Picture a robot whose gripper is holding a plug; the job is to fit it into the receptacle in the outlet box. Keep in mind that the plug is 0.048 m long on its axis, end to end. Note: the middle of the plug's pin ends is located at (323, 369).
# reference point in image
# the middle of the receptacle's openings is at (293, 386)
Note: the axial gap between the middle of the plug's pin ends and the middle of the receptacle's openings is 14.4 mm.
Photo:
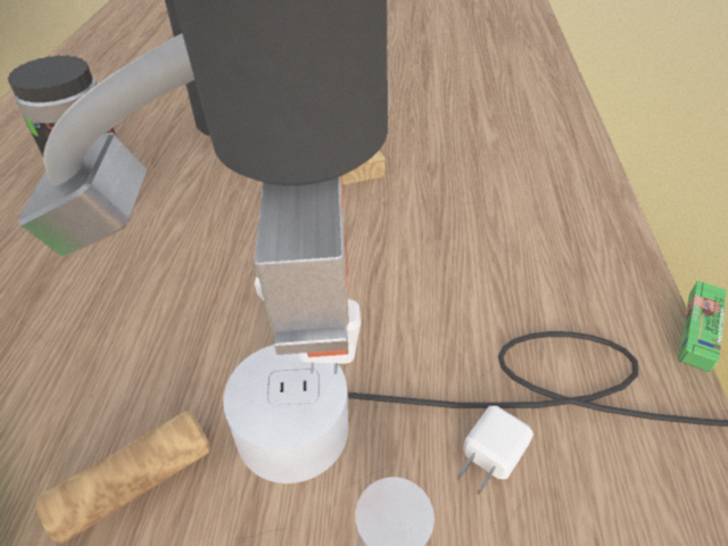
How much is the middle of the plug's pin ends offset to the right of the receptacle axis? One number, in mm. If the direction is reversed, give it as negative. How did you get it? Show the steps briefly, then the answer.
Leading end at (323, 369), receptacle at (293, 386)
Gap along the axis ≈ 14.4 mm
Pushed straight in, it lands at (324, 384)
Its miss has a component of 31.3 px to the right
Scale that way ≈ 1.8 px/mm
Offset = 31.3 / 1.8 = 17.4 mm
Answer: +17.4
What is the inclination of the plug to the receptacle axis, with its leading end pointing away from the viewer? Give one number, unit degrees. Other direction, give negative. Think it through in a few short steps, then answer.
If it were straight, the plug would be seen about 35° from end-on
It's seen about 37° from end-on
Its top leans 37 - 35 = 2° away from the viewer, so its leading end points toward the viewer
Answer: -2
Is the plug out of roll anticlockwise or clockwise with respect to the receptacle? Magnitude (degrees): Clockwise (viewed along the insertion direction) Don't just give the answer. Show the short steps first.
Across its leading end, its midline runs from (310, 369) to (336, 370)
Matched to the receptacle, that would run from (310, 369) to (336, 370)
So it's rolled about 0°
Answer: 0 degrees
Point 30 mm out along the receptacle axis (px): (288, 354)
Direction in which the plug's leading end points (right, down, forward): [-0.13, 0.73, 0.68]
